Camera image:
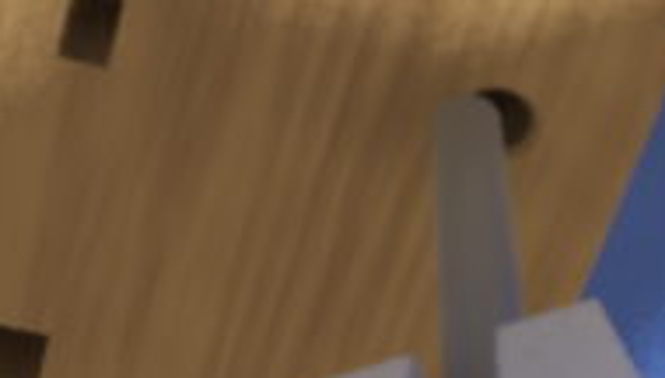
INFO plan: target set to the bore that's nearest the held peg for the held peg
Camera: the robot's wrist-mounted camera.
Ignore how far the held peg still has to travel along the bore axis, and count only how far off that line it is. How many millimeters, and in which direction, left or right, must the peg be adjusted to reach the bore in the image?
2.3 mm, right

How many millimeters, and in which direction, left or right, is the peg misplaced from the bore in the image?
2.3 mm, left

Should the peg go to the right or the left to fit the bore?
It should go to the right.

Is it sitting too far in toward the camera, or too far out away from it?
Too far in toward the camera
